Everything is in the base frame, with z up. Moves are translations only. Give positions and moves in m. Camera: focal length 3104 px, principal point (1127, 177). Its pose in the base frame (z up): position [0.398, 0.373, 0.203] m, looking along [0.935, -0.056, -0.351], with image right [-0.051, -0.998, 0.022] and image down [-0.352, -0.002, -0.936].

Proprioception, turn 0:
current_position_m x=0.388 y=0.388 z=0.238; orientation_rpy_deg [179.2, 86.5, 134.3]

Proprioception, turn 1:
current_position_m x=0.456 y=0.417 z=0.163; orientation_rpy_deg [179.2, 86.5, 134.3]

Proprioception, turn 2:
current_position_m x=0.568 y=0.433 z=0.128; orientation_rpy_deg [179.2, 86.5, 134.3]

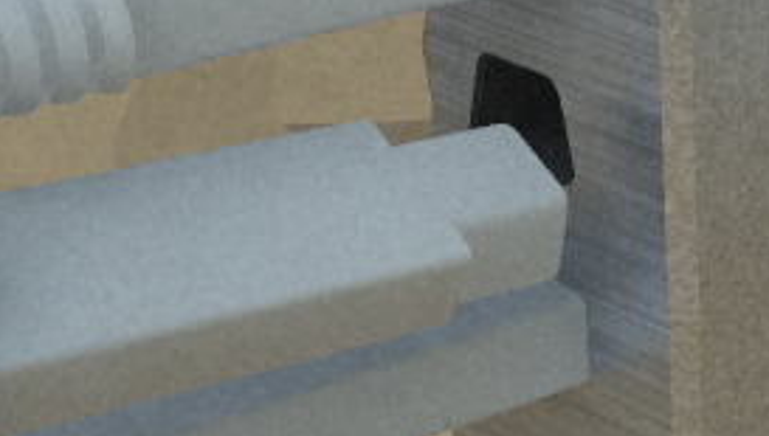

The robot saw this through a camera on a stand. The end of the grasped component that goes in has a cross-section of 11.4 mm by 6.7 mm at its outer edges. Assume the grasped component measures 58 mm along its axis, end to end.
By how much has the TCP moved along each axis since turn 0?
x=0.180 y=0.045 z=-0.110
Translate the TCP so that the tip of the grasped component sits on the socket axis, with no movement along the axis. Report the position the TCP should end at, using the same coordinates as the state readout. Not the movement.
x=0.574 y=0.439 z=0.130
